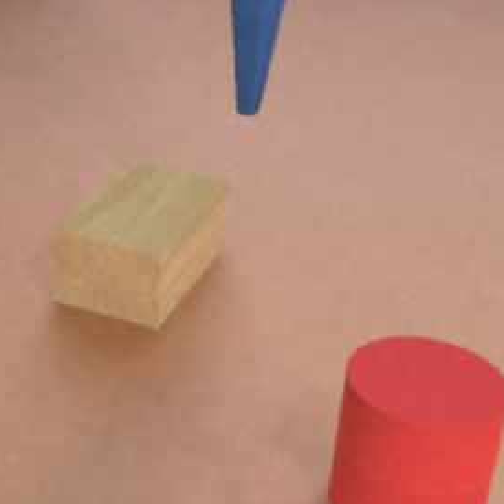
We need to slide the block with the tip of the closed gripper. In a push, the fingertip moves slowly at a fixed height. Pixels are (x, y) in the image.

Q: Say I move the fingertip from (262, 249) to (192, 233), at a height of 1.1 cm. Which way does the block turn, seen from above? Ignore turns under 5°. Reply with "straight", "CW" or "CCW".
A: CCW
